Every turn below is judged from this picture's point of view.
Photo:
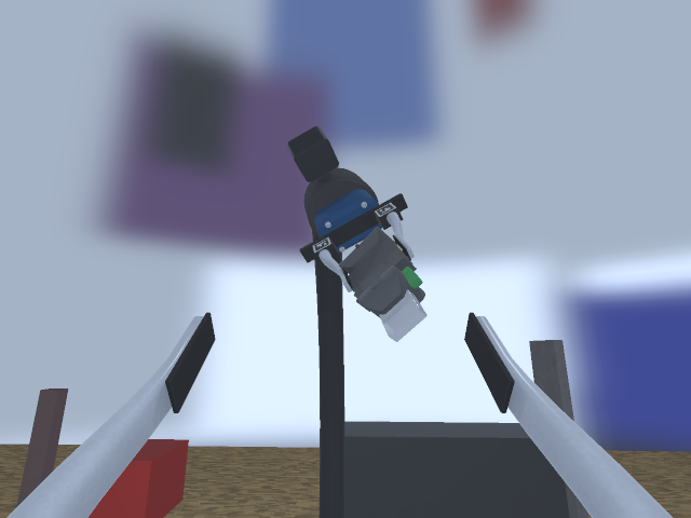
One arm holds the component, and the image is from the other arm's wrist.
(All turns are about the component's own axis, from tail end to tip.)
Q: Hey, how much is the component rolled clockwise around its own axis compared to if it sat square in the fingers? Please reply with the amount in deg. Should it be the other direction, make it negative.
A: -19
